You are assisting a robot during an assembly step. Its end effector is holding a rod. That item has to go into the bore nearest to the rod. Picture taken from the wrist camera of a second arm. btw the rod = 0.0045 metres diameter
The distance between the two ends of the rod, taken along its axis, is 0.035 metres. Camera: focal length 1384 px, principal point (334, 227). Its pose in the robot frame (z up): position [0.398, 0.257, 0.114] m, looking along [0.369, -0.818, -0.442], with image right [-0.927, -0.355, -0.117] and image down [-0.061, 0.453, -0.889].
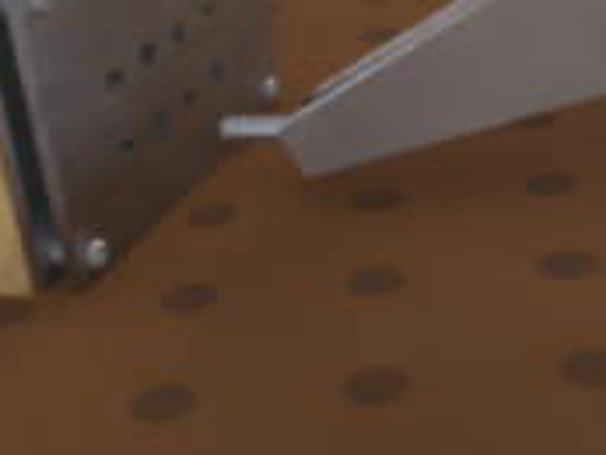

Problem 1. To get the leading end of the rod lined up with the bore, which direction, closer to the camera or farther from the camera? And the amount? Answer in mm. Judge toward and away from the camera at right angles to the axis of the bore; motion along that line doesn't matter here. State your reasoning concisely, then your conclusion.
Leading end at (220, 129), bore at (160, 121)
Gap along the axis ≈ 11.4 mm
Pushed straight in, it lands at (168, 127)
Its miss has a component of 7.7 px farther from the camera
Scale that way ≈ 2.52 px/mm
Offset = 7.7 / 2.52 = 3.1 mm
Answer: closer, 3.1 mm
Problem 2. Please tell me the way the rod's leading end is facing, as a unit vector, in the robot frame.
[0.99, 0.11, 0.01]
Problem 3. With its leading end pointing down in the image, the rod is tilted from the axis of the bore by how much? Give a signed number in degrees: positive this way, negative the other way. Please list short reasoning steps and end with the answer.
Leading end at (220, 129)
10 mm back along its center line: (270, 129)
If it were straight, that would be at (268, 131)
The difference has a component of 2.1 px up in the image
At about 5.31 px/mm, that's 2.1 / 5.31 = 0.4 mm
Its tail end leans asin(0.4 / 10) = 2° that way, so its leading end points down in the image
Answer: 2
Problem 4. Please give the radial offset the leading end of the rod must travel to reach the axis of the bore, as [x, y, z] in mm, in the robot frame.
[0.0, 2.3, 2.3]
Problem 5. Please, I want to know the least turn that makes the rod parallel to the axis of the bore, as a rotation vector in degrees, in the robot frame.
[0, 0, -6]
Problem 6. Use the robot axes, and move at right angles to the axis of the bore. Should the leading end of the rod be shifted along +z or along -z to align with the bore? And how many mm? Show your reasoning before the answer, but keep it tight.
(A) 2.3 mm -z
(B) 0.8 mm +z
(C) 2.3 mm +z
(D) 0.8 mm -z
Move down in the image ≈ -1.1 mm, along [0.00, 0.41, -0.91]
Move farther from the camera ≈ -3.1 mm, along [0.00, -0.91, -0.41]
z: -1.1 × -0.91 + -3.1 × -0.41 = 2.3 mm
Answer: C
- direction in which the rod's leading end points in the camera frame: [-0.96, -0.02, 0.27]
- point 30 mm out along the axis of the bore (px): (304, 127)
